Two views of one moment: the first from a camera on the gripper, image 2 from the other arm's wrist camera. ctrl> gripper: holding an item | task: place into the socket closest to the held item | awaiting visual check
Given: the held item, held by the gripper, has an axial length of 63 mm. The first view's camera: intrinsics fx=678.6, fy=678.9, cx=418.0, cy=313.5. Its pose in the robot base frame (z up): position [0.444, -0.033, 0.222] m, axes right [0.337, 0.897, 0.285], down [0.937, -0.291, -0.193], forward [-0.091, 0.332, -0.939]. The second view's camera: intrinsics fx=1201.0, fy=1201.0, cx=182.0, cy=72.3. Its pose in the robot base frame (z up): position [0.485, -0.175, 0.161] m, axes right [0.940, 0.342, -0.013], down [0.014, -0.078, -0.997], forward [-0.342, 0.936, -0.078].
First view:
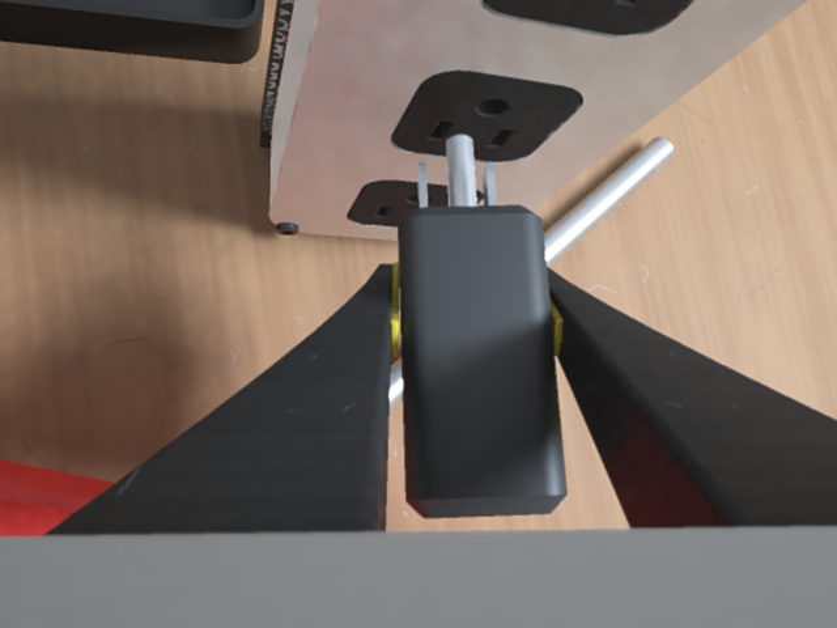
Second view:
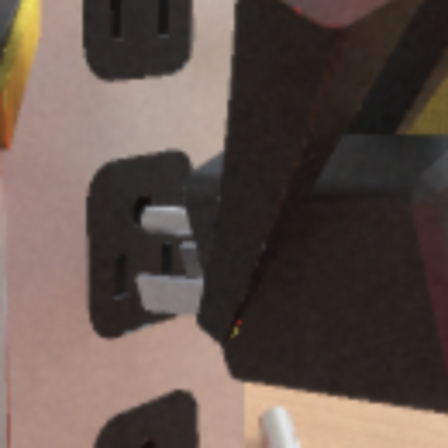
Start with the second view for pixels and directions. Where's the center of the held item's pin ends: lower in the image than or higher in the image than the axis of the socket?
lower
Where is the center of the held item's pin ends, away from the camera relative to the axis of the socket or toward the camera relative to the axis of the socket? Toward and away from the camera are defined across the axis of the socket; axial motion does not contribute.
toward
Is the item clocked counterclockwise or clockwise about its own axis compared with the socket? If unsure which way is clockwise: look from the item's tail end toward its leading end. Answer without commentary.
counterclockwise
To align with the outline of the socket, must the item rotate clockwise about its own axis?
yes
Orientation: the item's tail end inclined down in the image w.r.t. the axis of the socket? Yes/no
no
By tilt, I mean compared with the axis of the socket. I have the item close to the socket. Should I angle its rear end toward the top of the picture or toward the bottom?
Bottom
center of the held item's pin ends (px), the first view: (456, 156)
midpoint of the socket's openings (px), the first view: (481, 123)
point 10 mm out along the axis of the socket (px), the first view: (482, 172)
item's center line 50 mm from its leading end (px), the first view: (471, 429)
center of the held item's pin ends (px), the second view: (156, 249)
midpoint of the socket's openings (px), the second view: (144, 241)
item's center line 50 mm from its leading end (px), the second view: (402, 268)
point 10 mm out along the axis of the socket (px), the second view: (185, 249)
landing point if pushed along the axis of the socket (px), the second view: (125, 244)
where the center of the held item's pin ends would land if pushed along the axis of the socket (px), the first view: (455, 118)
